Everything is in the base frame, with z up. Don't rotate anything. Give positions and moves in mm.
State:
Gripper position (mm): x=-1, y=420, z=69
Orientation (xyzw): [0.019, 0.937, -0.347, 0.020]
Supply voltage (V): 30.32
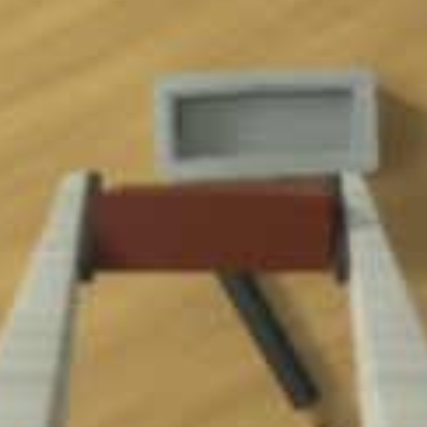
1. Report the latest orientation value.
[0.019, 0.937, -0.347, 0.020]
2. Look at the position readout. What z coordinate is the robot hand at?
69
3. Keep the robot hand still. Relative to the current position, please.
x=0, y=0, z=0
